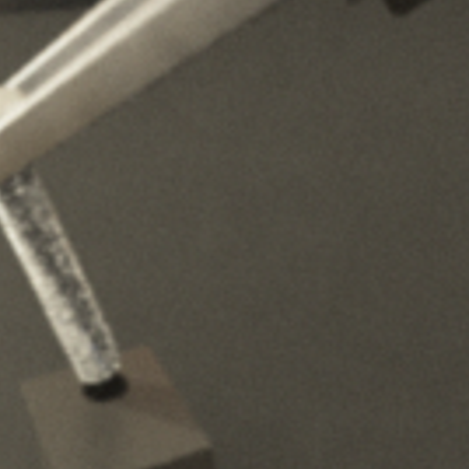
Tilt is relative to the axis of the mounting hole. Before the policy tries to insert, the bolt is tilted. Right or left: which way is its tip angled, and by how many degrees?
Right, 12 degrees
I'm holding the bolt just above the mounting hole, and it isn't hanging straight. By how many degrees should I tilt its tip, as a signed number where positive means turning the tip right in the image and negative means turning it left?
-12°
